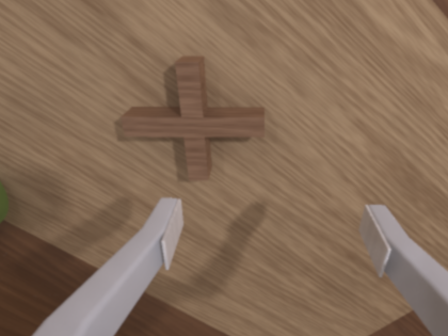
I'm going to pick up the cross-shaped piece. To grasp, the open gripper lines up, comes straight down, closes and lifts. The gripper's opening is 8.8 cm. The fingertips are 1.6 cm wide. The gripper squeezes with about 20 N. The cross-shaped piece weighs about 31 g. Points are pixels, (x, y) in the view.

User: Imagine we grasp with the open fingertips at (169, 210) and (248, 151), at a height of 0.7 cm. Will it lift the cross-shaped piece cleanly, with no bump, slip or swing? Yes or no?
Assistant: No
